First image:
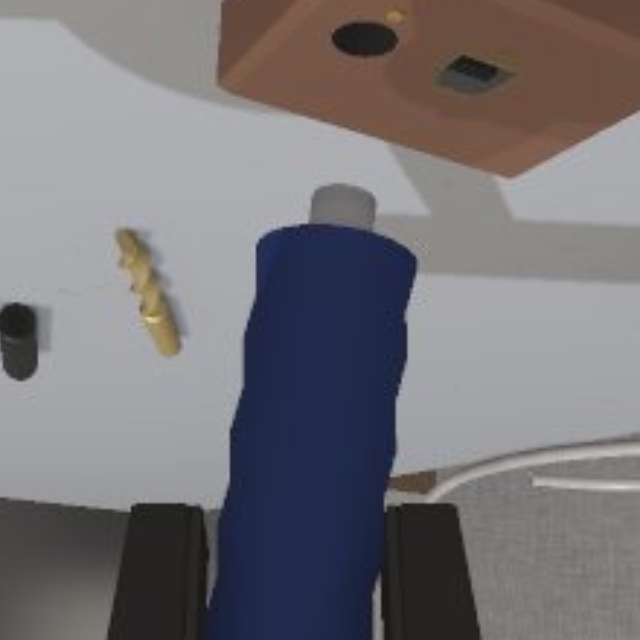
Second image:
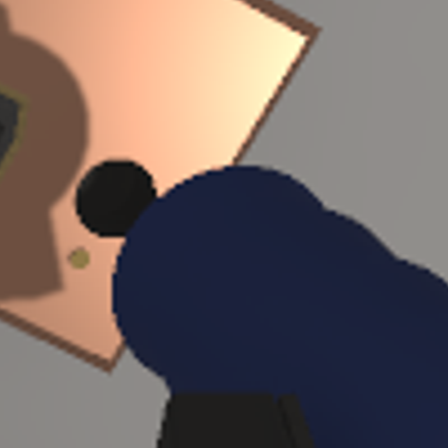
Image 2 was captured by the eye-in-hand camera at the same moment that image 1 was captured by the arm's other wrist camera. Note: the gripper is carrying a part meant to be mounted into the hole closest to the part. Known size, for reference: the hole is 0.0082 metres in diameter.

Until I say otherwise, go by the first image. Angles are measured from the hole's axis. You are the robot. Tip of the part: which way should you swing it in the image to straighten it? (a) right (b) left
b
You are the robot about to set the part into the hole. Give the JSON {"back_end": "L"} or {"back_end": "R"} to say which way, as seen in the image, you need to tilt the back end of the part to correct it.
{"back_end": "R"}
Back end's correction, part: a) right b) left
a
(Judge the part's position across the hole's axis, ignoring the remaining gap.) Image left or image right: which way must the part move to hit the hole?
Image right
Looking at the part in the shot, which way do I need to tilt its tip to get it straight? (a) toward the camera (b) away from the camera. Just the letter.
a
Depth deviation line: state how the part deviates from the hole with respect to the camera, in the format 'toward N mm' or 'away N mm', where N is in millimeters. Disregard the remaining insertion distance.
away 0.9 mm
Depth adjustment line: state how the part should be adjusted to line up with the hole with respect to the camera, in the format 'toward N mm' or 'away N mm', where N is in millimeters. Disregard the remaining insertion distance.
toward 0.9 mm
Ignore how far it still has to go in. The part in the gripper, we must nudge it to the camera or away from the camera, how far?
To the camera, 0.9 mm.
